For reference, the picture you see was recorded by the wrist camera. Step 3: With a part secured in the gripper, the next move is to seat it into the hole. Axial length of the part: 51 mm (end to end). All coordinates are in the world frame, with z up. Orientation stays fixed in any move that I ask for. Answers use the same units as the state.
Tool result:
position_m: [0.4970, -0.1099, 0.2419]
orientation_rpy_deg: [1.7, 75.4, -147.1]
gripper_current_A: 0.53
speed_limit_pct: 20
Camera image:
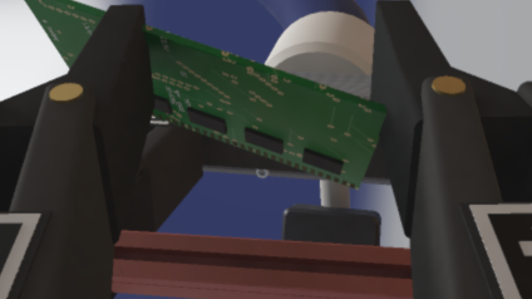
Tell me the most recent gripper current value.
0.53 A

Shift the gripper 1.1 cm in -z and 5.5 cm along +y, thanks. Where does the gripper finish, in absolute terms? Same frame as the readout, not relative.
[0.4970, -0.0549, 0.2309]
